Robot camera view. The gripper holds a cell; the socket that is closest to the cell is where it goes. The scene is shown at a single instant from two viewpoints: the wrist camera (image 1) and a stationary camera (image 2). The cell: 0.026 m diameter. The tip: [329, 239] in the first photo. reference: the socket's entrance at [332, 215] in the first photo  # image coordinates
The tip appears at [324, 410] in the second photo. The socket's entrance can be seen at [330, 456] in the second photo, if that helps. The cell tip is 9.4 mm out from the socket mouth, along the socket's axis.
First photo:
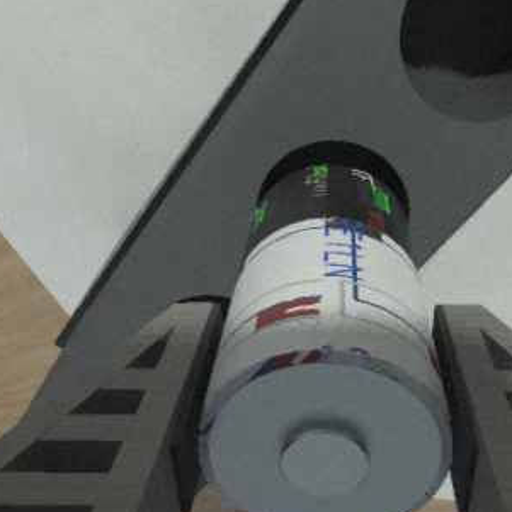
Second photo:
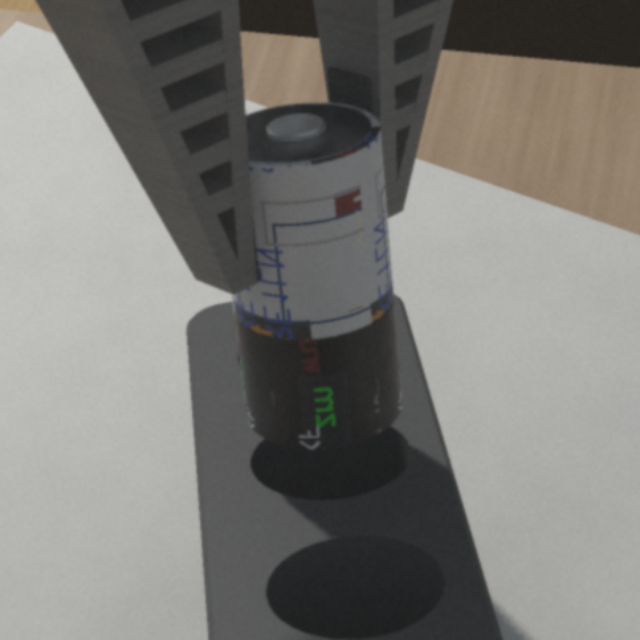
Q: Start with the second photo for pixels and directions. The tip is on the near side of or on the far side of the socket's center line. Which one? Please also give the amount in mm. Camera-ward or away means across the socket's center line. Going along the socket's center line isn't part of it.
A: near side, 0.4 mm

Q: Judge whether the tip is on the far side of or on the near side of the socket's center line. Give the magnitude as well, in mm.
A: near side, 0.4 mm
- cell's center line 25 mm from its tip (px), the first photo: [328, 321]
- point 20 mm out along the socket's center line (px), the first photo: [332, 269]
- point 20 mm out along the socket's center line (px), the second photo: [320, 353]
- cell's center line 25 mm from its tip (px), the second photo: [310, 276]
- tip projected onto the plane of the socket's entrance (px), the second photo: [329, 457]
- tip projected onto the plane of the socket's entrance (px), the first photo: [330, 216]
